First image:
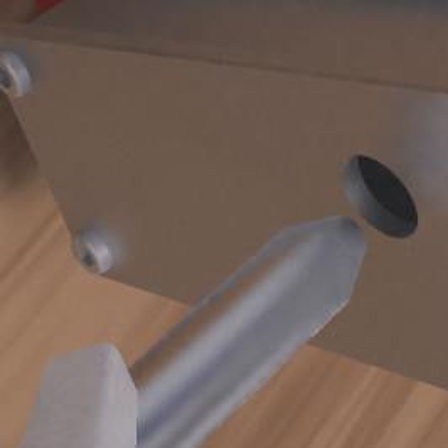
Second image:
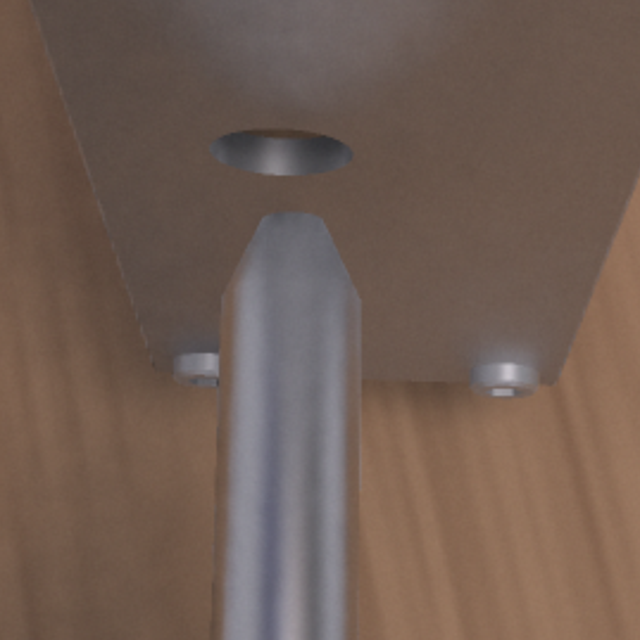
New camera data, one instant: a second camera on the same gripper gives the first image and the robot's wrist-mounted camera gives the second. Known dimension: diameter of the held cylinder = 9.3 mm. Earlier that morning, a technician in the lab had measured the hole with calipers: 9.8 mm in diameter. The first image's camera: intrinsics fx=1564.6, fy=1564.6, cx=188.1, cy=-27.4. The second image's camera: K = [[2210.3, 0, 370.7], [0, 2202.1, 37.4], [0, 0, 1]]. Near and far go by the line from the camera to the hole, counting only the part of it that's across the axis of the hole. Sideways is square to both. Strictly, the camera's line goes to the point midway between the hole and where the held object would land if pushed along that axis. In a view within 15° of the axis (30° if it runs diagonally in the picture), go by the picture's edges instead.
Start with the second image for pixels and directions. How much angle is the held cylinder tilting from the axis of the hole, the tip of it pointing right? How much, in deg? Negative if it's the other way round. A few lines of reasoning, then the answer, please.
Tip at (292, 221)
20 mm back along its center line: (286, 519)
If it were straight, that would be at (278, 520)
The difference has a component of 8.9 px right
At about 15.66 px/mm, that's 8.9 / 15.66 = 0.6 mm
Its rear end leans asin(0.6 / 20) = 2° that way, so its tip points left
So: -2
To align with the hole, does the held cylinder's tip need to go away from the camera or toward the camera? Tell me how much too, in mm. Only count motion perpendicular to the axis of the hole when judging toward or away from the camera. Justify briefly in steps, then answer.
The second image: tip at (292, 221), hole at (281, 152)
The first image: tip at (350, 232), hole at (378, 196)
Let g be the gap along the axis, d the offset away from the second image's camera, and s the offset to the right in the second image
s ≈ 1.0 mm
In the second image it looks 4.6 mm out along the axis: 0.95 g + 0.32 d = 4.6
In the first image it looks 0.8 mm across the axis (down is positive): -0.6 d + 0.8 s = 0.8
Solving: g = 4.8 mm, d = 0.0 mm
So: 0.0 mm
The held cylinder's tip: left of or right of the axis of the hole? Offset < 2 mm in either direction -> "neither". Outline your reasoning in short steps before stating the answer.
Tip at (292, 221), hole at (281, 152)
Gap along the axis ≈ 4.9 mm
Pushed straight in, it lands at (295, 153)
Its miss has a component of 14.2 px right
Scale that way ≈ 14.7 px/mm
Offset = 14.2 / 14.7 = 1.0 mm
So: neither
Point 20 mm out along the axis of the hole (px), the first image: (241, 316)
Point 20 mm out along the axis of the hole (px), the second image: (266, 444)
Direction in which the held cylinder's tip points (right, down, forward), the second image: [0.00, -0.93, 0.38]
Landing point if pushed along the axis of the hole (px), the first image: (381, 205)
